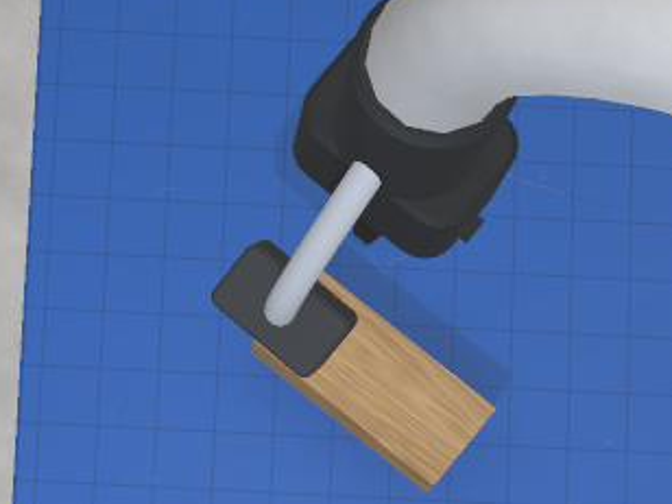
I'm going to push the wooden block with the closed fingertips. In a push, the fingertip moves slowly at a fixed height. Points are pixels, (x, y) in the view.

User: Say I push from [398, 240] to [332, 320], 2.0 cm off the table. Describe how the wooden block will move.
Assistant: It slides, and turns counterclockwise by about 15° (seen from above).
